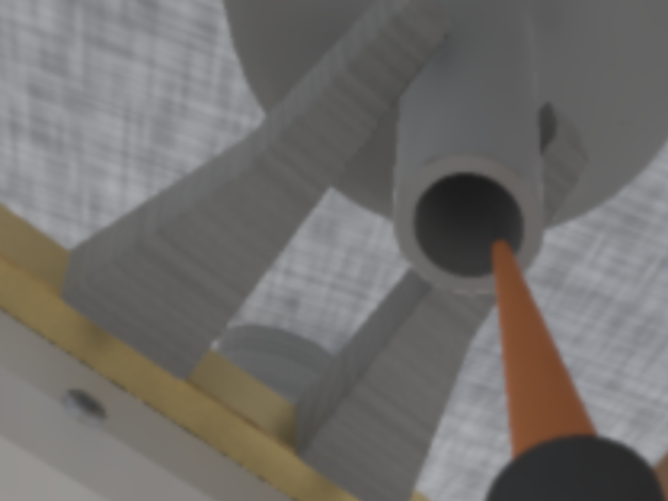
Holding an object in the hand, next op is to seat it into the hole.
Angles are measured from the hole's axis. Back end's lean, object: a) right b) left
a
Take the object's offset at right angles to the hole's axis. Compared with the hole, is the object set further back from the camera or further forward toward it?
Further back
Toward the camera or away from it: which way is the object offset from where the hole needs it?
Away
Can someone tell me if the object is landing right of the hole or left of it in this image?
It's landing right of it.
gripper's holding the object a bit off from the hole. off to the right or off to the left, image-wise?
to the right
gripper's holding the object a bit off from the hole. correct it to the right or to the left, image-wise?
to the left
